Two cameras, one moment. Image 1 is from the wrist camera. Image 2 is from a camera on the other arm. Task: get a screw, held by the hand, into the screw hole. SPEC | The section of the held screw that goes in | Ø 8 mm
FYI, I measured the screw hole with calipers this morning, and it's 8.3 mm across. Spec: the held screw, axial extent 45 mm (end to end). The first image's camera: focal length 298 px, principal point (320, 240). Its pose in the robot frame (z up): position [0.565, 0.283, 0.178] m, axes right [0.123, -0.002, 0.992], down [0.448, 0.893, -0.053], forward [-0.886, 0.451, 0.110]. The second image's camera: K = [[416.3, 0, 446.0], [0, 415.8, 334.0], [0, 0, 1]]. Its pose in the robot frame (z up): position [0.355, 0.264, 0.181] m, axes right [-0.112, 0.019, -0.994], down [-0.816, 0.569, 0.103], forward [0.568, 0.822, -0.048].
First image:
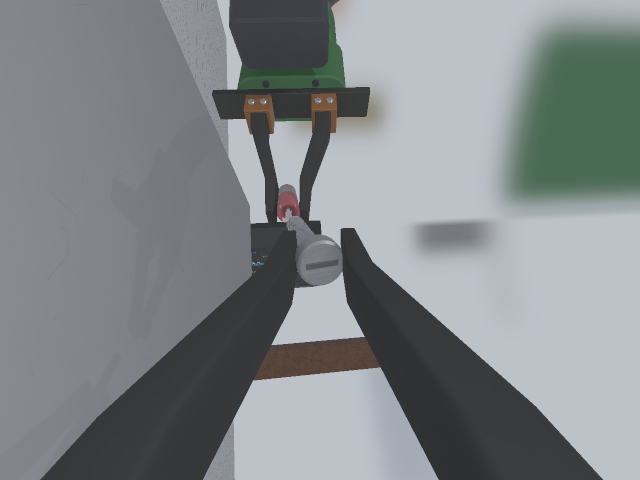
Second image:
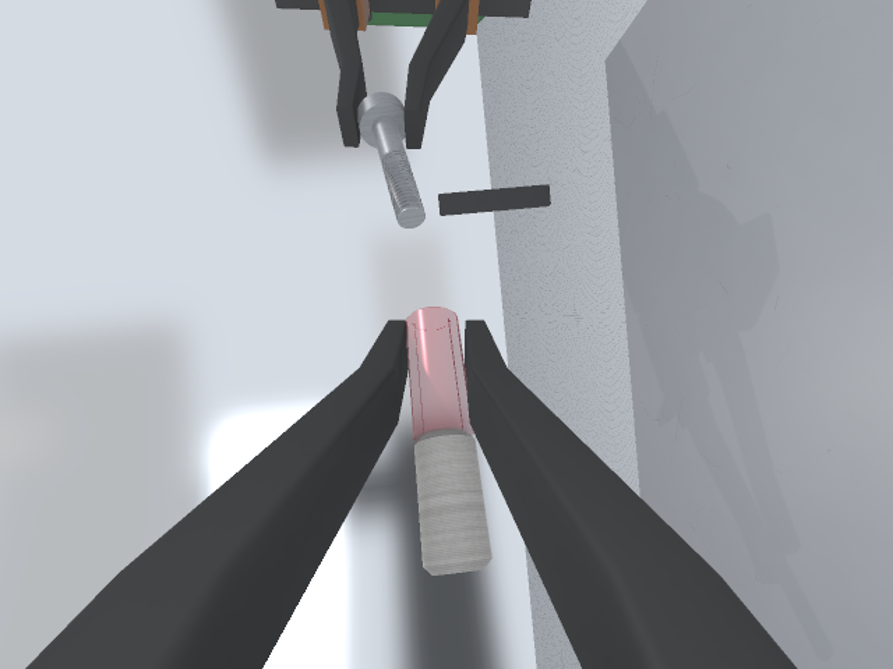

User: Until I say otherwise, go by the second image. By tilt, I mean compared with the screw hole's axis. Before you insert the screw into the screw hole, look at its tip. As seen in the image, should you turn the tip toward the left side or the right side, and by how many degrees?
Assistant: The left side, 8.4 degrees

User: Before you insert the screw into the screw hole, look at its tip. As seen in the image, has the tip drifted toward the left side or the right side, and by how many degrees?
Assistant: The right side, 8.4 degrees

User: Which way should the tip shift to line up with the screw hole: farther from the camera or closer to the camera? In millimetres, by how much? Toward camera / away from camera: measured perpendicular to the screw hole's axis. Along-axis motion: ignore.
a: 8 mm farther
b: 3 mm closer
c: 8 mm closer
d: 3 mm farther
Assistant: d

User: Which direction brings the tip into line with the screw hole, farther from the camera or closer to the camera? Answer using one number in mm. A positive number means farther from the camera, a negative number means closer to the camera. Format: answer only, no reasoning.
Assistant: 3

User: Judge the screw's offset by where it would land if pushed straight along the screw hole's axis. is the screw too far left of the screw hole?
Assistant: yes

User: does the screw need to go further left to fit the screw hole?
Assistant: no

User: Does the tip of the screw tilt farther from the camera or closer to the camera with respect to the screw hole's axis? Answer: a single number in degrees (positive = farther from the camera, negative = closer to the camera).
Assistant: 1.1

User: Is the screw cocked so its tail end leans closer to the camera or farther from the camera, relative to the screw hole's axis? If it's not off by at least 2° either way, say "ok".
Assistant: ok
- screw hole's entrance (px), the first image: (288, 212)
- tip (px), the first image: (295, 224)
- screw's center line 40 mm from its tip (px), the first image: (318, 258)
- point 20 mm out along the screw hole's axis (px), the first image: (289, 223)
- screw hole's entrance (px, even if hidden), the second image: (431, 320)
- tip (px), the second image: (411, 218)
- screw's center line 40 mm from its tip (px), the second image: (383, 124)
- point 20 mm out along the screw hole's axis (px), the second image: (424, 254)
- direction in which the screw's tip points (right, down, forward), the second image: [0.25, 0.86, -0.45]
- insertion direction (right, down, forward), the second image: [0.11, 0.87, -0.48]
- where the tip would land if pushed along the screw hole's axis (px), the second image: (420, 314)
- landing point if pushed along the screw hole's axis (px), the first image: (292, 207)

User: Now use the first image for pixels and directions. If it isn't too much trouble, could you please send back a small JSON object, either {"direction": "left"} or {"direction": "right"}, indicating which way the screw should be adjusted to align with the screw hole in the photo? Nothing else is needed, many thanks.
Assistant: {"direction": "left"}

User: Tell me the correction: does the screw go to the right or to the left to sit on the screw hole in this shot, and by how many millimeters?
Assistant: To the left, 3 millimeters
